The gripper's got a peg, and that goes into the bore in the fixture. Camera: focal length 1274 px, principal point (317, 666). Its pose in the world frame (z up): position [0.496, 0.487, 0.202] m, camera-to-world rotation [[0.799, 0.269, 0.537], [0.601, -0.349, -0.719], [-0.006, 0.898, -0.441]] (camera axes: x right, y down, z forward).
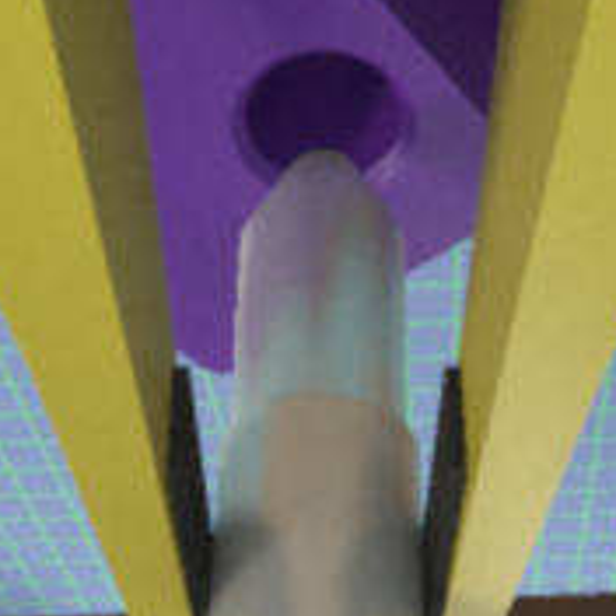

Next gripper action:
It's lined up and straight, so slide it straight in.
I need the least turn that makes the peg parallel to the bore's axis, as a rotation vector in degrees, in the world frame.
[0, 0, 0]
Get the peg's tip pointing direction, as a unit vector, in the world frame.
[0.01, 0.00, -1.00]
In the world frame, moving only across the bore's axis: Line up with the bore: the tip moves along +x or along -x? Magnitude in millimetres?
+x, 0.1 mm
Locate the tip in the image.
(323, 178)
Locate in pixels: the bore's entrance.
(323, 129)
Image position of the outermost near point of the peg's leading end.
(323, 150)
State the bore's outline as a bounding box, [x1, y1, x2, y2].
[245, 61, 402, 190]
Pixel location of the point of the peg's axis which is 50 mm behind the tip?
(318, 486)
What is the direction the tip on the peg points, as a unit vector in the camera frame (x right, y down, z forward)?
[0.01, -0.90, 0.44]
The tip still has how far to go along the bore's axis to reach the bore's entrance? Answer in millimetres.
9.5 mm
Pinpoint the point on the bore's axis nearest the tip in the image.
(323, 179)
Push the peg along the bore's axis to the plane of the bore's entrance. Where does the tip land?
(323, 128)
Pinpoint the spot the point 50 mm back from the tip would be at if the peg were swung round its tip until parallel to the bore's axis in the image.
(322, 486)
